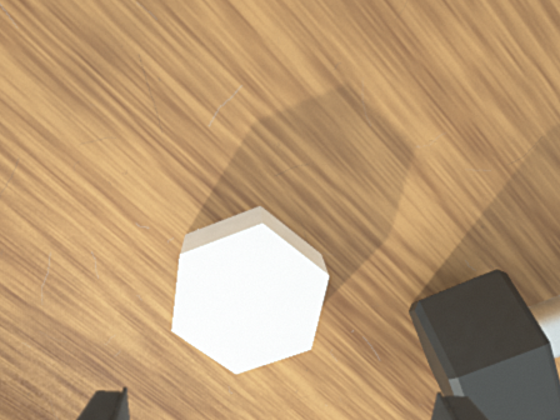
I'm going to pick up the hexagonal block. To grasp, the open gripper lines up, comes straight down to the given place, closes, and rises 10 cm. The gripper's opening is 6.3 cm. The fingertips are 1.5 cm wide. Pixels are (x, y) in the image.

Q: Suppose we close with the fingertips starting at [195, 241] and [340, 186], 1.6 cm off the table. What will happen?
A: A finger hits the hexagonal block on the way in.
